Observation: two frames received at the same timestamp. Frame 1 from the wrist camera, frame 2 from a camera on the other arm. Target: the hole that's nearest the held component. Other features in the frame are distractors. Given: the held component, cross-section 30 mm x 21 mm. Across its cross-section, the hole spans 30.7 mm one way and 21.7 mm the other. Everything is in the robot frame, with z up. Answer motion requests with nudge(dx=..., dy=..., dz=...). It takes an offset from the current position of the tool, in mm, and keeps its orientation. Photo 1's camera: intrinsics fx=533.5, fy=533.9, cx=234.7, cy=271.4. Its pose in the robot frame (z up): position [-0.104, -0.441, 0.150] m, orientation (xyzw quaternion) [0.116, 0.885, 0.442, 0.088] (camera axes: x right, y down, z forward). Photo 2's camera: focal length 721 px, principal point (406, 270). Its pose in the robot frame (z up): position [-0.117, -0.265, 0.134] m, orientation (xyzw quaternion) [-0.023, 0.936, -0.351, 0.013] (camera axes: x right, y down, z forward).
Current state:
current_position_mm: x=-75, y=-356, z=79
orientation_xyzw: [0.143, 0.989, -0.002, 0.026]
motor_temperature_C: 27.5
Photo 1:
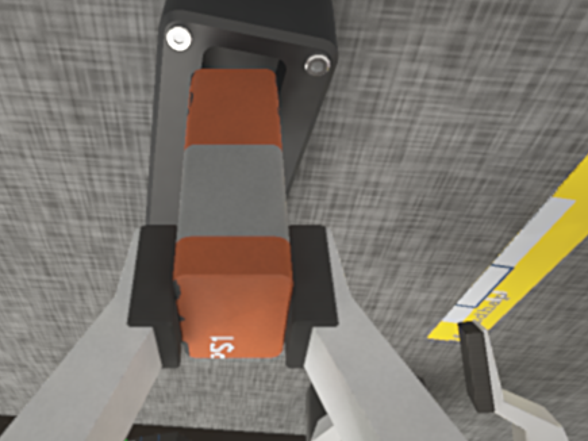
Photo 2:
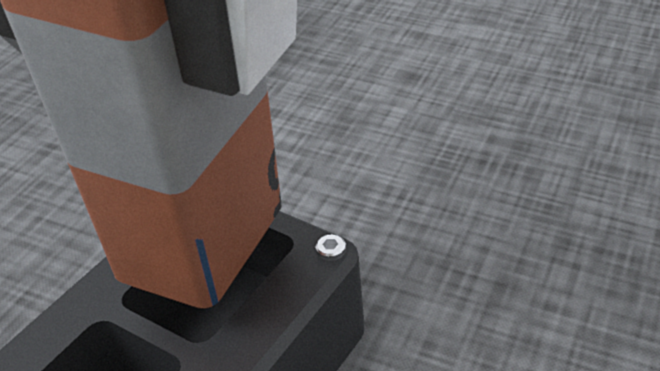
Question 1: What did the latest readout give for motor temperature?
27.5 C
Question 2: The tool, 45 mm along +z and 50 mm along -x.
nudge(dx=-50, dy=0, dz=45)
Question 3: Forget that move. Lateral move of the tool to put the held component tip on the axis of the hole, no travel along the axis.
nudge(dx=0, dy=1, dz=0)
